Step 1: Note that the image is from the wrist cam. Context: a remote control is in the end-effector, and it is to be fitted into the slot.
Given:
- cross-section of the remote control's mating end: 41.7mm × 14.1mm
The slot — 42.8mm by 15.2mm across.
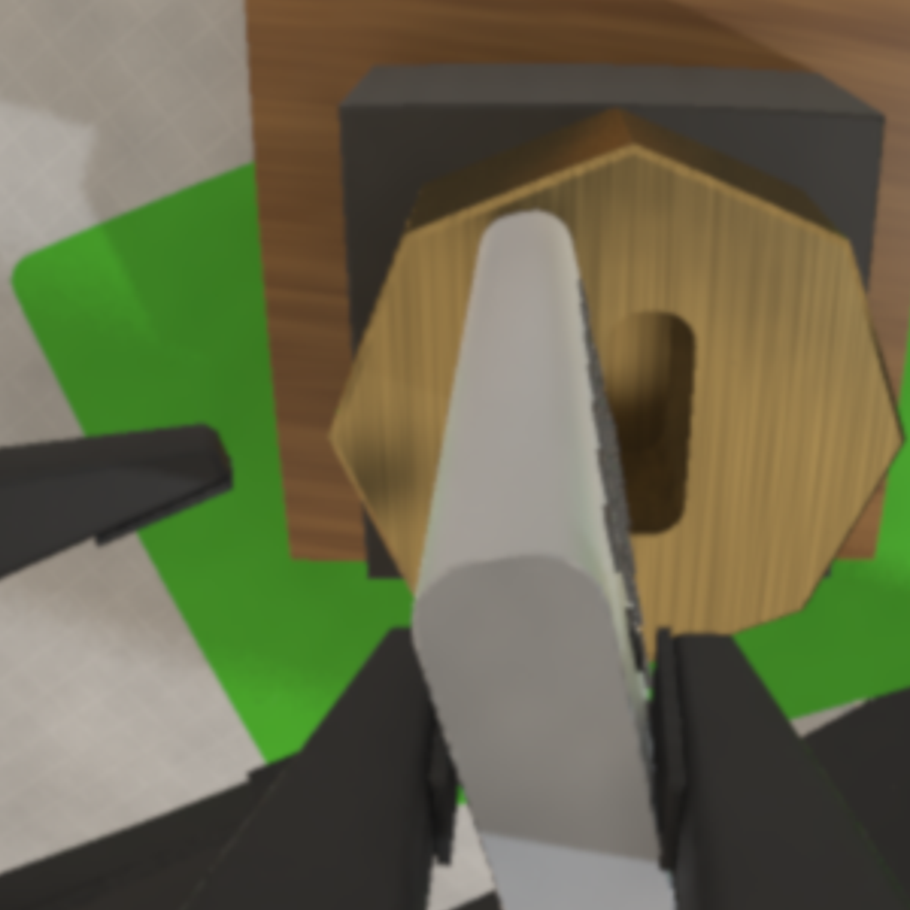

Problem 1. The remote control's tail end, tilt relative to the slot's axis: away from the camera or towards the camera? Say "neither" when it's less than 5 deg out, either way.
neither
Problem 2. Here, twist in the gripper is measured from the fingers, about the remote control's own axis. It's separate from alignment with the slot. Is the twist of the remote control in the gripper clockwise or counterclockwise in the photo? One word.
counterclockwise
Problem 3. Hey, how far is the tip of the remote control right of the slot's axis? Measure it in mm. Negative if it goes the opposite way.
-14.3
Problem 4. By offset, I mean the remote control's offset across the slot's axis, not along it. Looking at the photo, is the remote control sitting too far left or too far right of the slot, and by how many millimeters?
Too far left, 14.3 mm
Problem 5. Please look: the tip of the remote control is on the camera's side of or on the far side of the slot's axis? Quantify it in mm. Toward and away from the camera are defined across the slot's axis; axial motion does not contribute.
22.9 mm to the camera's side
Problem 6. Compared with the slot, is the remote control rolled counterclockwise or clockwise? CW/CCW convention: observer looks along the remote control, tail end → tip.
counterclockwise
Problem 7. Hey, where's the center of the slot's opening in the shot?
x=648, y=428
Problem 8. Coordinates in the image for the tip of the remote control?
x=546, y=340
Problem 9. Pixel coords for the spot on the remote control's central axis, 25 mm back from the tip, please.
x=548, y=397
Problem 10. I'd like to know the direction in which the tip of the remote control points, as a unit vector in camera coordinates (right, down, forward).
[0.01, -0.46, 0.89]
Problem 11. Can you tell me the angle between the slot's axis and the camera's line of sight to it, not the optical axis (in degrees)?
26
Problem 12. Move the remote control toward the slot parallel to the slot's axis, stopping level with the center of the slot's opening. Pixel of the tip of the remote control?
x=545, y=316
